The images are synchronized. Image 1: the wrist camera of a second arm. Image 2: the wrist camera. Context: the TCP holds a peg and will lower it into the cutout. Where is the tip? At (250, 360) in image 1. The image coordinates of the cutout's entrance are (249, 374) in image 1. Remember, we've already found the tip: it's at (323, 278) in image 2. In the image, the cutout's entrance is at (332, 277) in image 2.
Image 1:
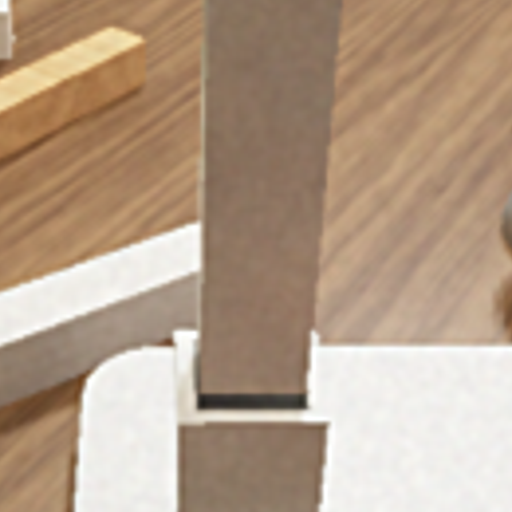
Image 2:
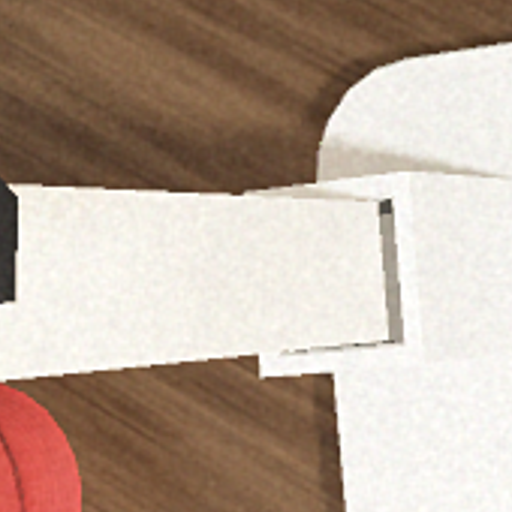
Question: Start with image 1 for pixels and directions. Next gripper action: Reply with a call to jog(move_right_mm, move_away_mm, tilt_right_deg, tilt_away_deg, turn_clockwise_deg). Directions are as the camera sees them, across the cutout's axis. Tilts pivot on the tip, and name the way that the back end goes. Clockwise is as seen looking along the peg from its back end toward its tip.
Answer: jog(0.0, 0.0, 0, 0, 0)

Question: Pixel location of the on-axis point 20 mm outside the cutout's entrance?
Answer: (258, 214)

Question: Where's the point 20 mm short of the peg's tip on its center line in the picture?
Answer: (259, 197)

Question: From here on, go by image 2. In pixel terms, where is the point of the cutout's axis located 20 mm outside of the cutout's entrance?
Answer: (217, 281)

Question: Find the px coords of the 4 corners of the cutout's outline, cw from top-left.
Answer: (265, 213), (388, 198), (400, 342), (278, 352)

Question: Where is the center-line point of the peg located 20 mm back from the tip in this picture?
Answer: (206, 281)

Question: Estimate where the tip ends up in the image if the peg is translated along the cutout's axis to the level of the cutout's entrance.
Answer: (332, 277)

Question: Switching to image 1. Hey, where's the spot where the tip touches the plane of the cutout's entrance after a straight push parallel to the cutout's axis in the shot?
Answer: (250, 374)
